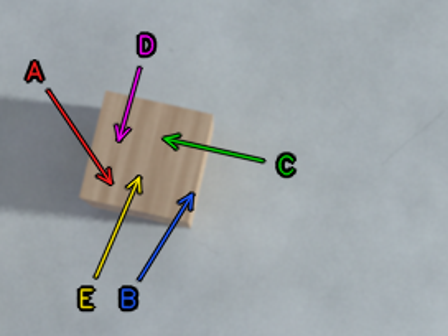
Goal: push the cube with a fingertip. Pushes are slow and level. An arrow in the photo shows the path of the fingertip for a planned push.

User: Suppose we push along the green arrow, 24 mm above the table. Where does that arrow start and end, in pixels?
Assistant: From (263, 160) to (164, 138)

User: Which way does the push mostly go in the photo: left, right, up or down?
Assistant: left

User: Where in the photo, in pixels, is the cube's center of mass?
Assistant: (149, 162)

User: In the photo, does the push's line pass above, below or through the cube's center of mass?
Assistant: Above it

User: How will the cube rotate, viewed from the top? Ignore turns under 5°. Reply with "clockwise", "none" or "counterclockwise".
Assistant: counterclockwise
